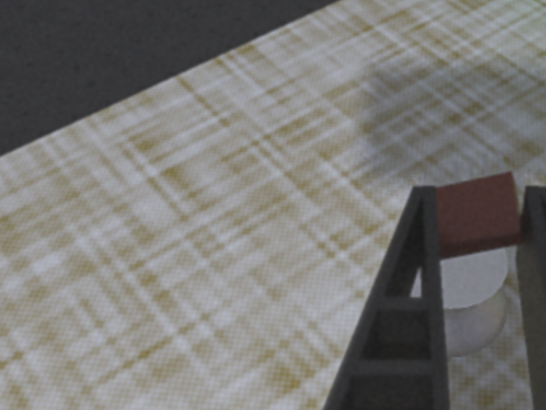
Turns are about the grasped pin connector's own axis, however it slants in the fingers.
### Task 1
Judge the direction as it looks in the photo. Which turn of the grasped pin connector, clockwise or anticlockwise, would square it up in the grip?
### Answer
Clockwise
